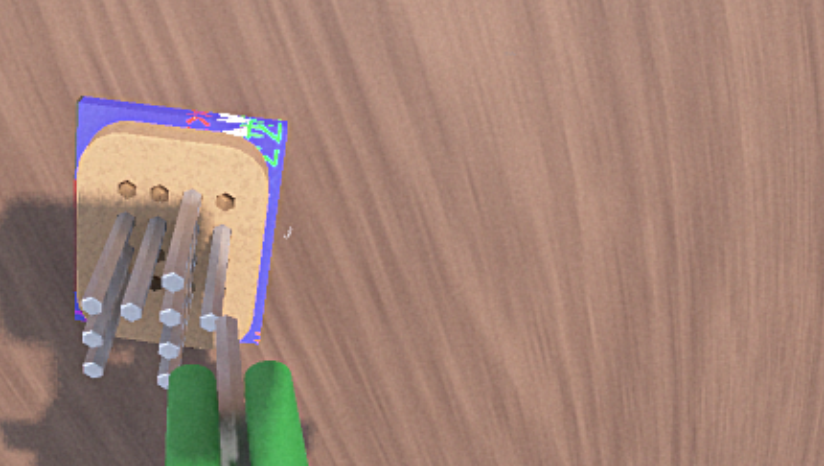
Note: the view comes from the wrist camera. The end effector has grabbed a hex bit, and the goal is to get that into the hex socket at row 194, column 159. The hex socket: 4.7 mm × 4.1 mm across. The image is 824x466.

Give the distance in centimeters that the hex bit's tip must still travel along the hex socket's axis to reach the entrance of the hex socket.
3.93 cm
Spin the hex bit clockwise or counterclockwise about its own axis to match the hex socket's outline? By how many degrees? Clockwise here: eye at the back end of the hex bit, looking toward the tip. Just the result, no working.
Clockwise, 7.5 deg
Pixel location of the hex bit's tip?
(226, 323)
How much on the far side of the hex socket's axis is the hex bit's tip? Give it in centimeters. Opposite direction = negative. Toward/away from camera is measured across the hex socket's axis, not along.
0.14
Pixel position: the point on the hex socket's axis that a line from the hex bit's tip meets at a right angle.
(126, 295)
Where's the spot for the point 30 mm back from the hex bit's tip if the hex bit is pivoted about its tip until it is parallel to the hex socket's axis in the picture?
(214, 450)
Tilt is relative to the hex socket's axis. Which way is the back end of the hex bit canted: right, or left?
It's canted right.
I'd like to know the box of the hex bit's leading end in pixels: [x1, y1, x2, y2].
[214, 314, 237, 332]
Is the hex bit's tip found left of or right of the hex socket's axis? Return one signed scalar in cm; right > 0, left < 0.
1.74
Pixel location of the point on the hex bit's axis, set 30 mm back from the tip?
(235, 452)
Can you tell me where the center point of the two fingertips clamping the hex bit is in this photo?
(231, 406)
